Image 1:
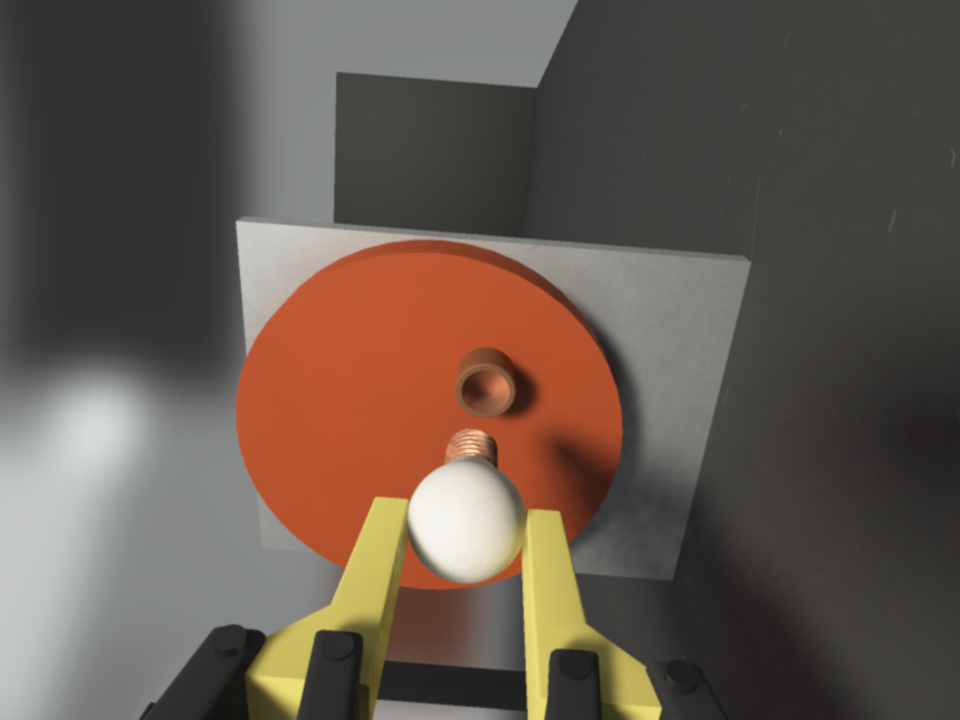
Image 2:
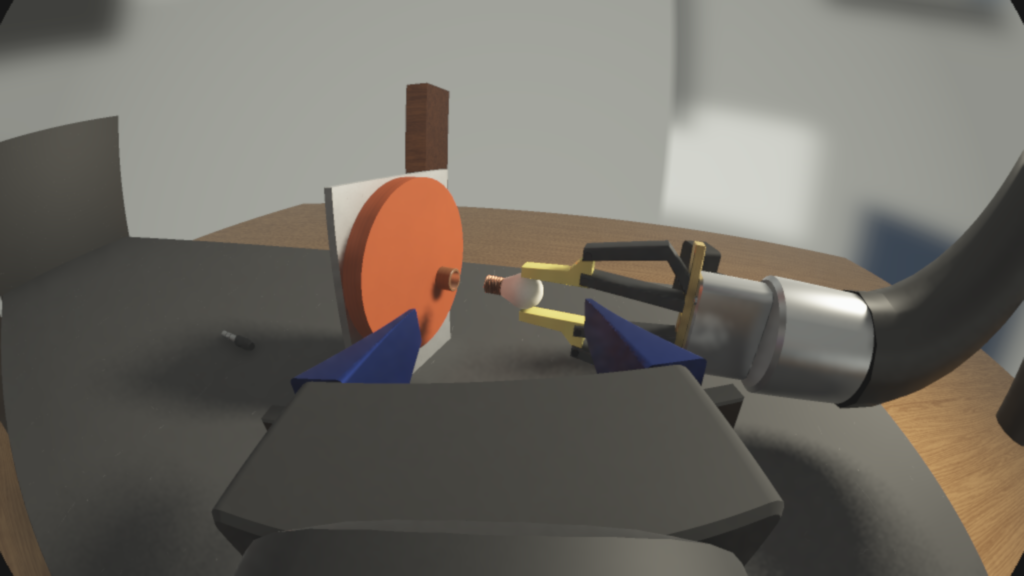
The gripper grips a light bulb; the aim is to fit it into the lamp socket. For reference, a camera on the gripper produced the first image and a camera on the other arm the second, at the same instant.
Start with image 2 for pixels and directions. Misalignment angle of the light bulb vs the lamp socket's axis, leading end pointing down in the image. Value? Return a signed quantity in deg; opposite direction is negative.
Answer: 0
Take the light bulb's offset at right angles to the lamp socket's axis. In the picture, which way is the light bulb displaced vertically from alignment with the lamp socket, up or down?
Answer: Up
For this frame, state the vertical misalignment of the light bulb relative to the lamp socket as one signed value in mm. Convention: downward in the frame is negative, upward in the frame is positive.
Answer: +1.2 mm
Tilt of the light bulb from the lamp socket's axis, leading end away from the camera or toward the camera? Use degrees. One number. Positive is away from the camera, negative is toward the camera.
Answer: 0
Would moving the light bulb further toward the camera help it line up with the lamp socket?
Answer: No
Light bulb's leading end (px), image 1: [472, 449]
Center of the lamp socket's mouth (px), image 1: [485, 392]
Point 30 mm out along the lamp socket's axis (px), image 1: [482, 453]
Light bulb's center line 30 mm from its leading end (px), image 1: [465, 533]
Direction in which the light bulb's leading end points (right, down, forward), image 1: [0.03, -0.41, 0.91]
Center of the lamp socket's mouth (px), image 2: [454, 280]
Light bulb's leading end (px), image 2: [487, 284]
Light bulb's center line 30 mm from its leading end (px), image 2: [530, 291]
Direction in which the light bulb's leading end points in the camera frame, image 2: [-0.94, -0.17, 0.31]
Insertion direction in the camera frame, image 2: [-0.94, -0.17, 0.31]
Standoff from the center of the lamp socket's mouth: 25.3 mm
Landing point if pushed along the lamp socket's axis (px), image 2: [453, 278]
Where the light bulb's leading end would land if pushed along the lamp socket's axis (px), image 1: [476, 398]
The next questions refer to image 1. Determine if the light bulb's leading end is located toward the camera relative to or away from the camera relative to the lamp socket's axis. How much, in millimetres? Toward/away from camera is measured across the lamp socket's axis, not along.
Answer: Away, 2.1 mm
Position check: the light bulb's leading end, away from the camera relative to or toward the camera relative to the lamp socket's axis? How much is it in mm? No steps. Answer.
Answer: Away, 2.1 mm
